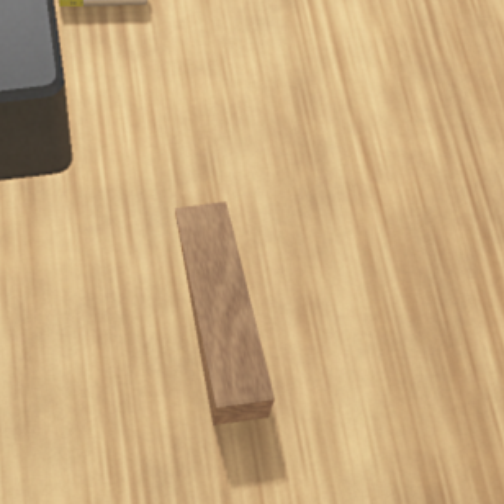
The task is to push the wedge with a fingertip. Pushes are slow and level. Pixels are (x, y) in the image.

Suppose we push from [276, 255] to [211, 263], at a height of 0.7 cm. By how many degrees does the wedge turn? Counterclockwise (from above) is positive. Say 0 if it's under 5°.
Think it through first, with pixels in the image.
In the image, it goes mostly left.
The center of mass is at [226, 331].
The push's line passes above the center of mass.
Pushing left, above the center of mass, turns it counterclockwise.
Answer: 18
